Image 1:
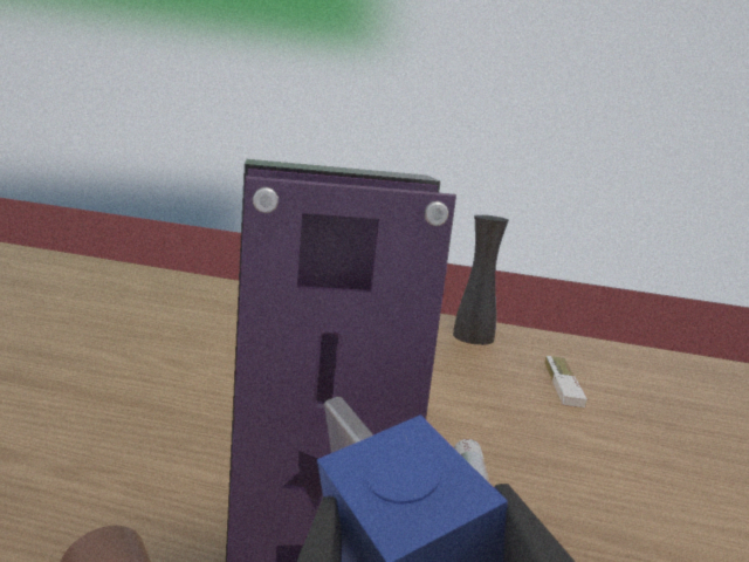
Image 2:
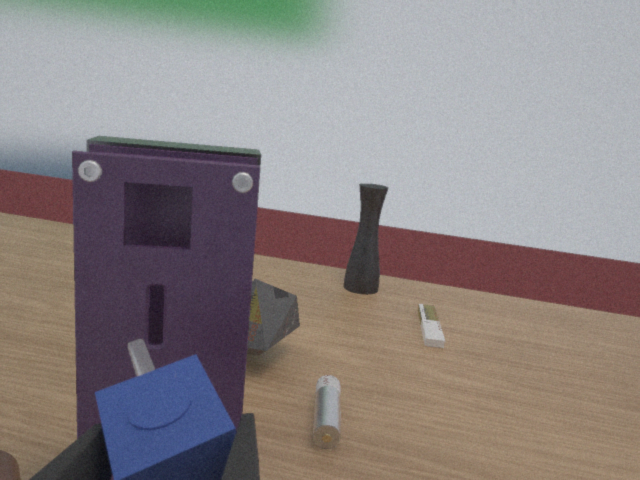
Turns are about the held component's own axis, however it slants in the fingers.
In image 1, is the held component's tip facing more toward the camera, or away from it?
away
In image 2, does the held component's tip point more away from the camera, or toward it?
away
